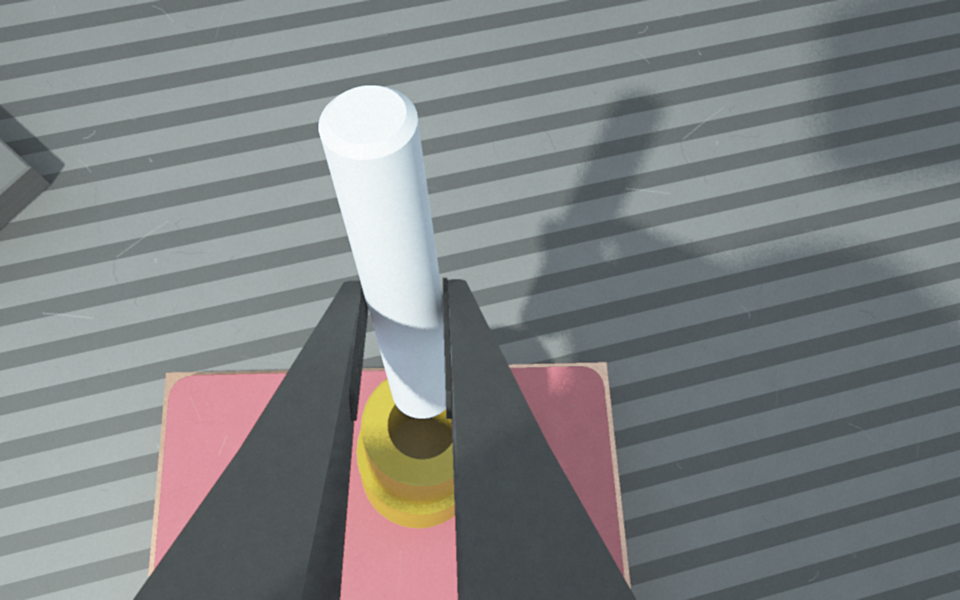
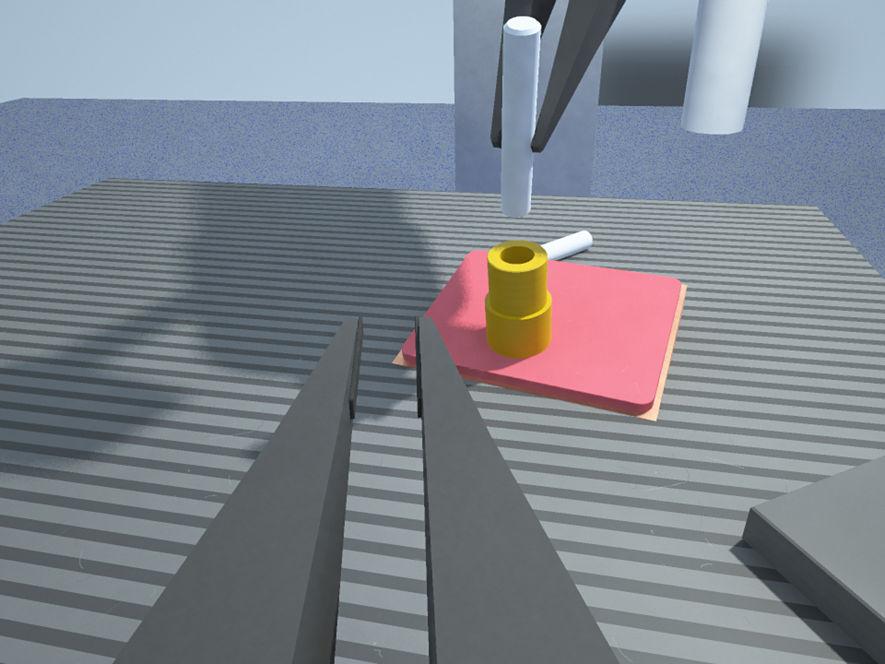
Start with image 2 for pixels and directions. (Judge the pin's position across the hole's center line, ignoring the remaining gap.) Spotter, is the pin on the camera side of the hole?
Yes
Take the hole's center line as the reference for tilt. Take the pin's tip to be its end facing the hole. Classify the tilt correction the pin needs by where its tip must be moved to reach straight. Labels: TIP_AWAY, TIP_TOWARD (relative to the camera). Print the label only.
TIP_TOWARD
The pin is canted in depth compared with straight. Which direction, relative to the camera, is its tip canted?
Away from the camera
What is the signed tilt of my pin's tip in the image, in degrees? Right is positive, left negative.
-3°
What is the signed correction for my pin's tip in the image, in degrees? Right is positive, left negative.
3°
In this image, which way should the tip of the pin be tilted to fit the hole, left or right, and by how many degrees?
Right, 3 degrees
